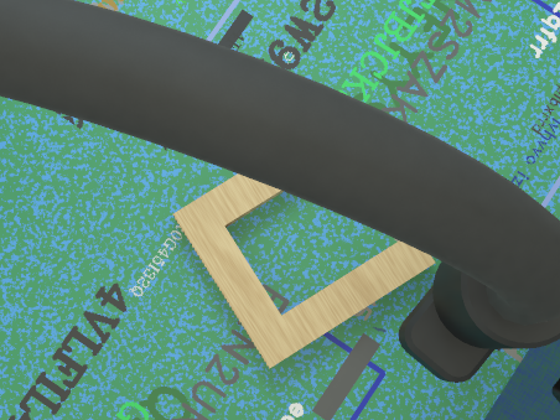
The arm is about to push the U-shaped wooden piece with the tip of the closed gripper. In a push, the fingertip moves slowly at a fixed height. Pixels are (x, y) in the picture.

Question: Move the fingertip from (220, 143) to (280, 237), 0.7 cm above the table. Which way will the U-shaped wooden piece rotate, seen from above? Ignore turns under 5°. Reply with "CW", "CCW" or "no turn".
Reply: no turn
